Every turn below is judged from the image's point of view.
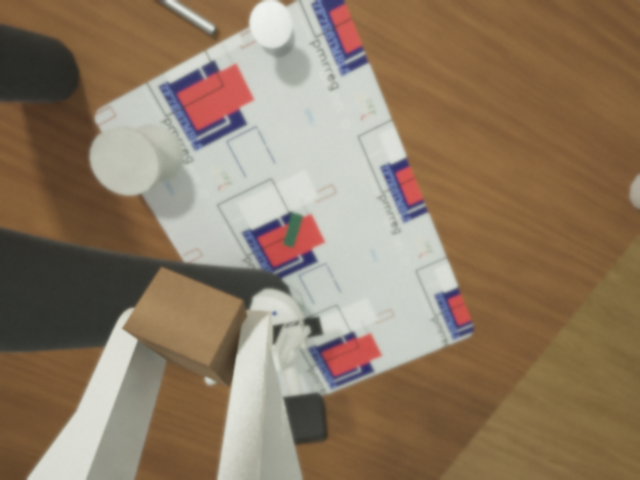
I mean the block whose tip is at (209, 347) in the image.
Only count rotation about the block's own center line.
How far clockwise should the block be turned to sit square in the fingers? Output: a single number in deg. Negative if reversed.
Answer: -21
